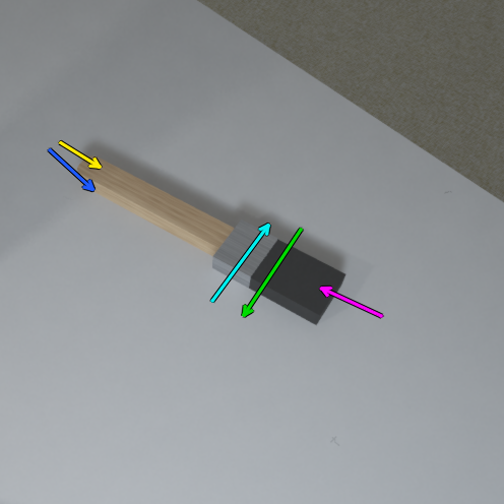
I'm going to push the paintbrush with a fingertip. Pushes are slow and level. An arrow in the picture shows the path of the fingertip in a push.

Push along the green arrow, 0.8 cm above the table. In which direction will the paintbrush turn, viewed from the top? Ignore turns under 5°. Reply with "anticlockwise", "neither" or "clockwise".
clockwise
